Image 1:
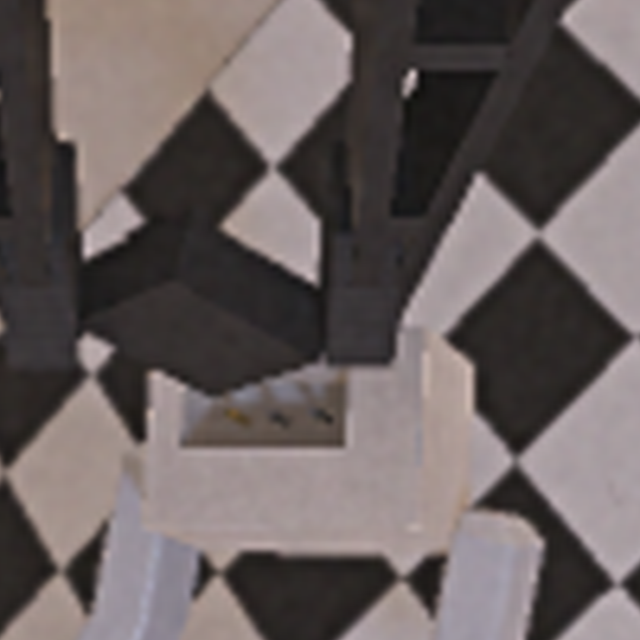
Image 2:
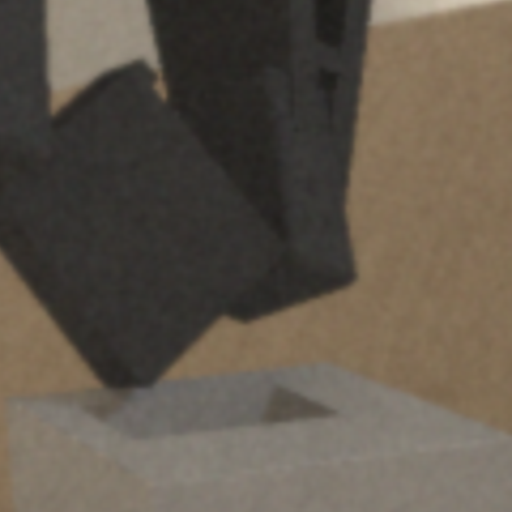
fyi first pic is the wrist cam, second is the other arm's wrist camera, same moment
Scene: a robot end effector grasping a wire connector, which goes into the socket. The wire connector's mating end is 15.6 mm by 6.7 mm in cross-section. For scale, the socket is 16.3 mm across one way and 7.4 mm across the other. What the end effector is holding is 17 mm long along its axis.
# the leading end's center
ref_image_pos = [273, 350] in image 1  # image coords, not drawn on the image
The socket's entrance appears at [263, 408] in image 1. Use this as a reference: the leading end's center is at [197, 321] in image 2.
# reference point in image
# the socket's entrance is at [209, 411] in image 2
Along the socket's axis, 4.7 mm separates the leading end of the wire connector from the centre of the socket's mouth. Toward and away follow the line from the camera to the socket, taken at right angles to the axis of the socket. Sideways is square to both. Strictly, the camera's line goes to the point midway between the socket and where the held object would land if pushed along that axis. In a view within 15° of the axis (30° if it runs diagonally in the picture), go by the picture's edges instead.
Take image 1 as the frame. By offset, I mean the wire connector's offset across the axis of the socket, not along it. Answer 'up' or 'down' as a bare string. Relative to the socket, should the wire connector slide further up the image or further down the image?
down
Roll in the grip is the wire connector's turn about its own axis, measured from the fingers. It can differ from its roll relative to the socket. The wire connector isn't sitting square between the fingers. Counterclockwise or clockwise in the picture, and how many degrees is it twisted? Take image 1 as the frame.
Clockwise, 21°
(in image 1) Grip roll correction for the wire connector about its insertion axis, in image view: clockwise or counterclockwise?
counterclockwise
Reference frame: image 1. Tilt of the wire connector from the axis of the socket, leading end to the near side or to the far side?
near side
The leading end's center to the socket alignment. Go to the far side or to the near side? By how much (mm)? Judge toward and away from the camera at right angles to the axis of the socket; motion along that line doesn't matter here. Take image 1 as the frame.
0.1 mm to the far side
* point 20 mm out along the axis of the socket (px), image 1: [174, 357]
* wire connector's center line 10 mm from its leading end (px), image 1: [186, 301]
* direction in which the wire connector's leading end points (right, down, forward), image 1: [0.78, 0.42, 0.47]
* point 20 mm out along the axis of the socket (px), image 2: [178, 116]
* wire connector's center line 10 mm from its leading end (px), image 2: [104, 204]
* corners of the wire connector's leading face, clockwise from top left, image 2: [105, 390], [242, 257], [290, 252], [148, 391]
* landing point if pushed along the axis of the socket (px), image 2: [204, 389]
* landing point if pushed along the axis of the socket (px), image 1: [292, 362]
